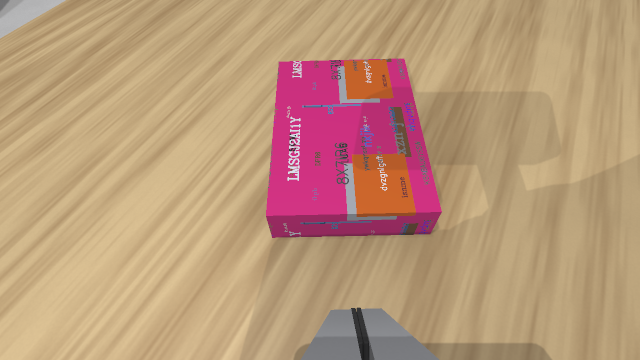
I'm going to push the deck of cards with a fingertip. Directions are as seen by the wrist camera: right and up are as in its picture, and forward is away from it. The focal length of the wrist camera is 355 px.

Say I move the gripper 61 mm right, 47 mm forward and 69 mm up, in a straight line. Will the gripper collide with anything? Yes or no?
Yes
